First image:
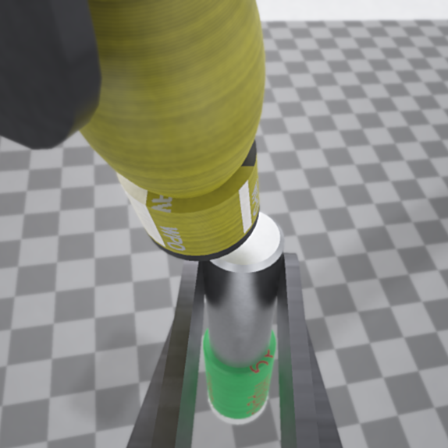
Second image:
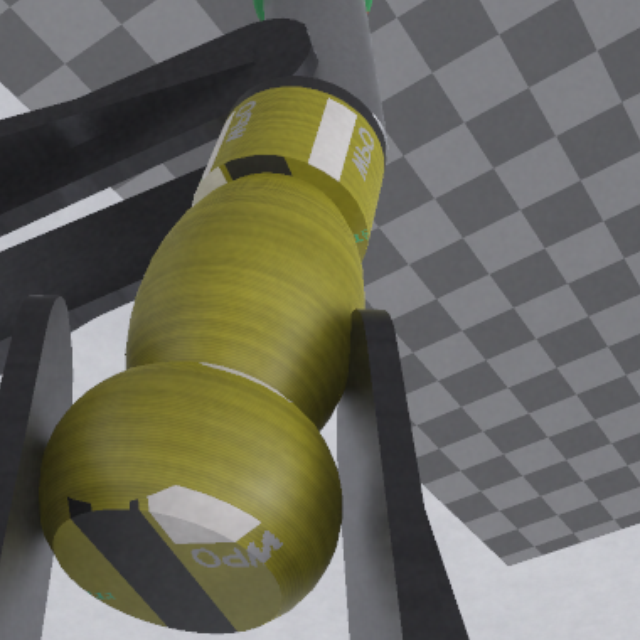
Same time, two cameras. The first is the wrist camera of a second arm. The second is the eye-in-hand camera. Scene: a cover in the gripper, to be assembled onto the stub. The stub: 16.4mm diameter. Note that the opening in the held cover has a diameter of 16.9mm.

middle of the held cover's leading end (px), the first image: (201, 209)
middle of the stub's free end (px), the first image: (242, 235)
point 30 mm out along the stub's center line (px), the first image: (247, 92)
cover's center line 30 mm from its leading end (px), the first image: (163, 71)
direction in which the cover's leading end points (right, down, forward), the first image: [0.00, 0.39, 0.92]
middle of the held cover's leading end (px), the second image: (305, 148)
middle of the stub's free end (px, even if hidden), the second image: (327, 156)
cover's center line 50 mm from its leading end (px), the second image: (200, 471)
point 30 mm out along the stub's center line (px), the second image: (342, 313)
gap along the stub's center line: 7 mm
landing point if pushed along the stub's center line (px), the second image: (302, 114)
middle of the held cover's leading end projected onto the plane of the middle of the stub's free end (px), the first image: (203, 236)
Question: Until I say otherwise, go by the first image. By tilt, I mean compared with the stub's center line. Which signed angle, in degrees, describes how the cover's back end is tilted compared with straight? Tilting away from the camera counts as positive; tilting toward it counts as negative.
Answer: -12°
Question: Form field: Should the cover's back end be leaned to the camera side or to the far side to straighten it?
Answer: The back end should be leaned 12° to the far side.
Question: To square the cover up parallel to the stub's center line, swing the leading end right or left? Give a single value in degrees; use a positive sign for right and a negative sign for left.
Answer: -5
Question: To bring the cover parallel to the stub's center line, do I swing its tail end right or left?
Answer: right
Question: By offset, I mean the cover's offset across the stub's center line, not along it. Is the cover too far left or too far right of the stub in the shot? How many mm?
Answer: Left, 7 mm
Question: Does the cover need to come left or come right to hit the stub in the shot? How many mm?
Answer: Right, 7 mm
